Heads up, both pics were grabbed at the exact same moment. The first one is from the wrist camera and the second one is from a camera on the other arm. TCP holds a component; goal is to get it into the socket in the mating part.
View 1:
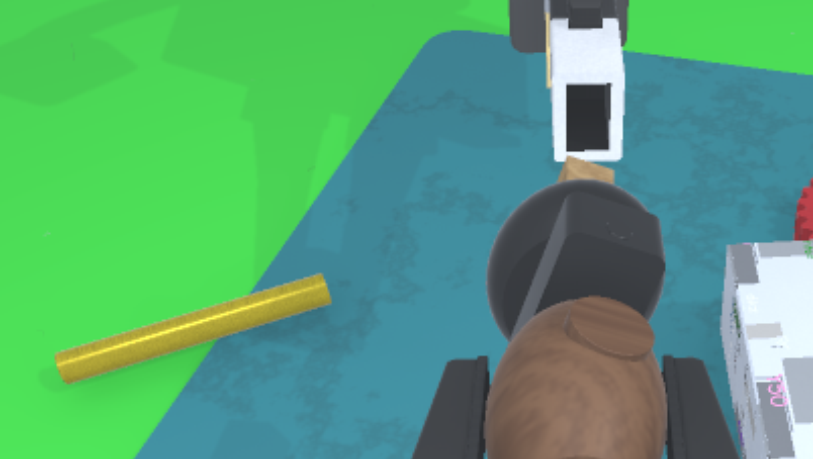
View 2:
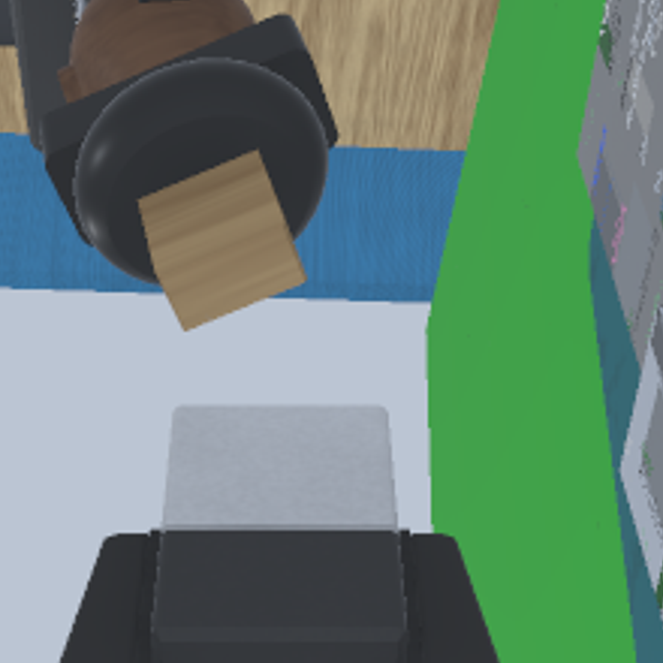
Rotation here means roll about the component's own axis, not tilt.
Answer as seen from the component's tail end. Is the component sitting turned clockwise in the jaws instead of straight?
yes

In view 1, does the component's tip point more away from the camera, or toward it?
away
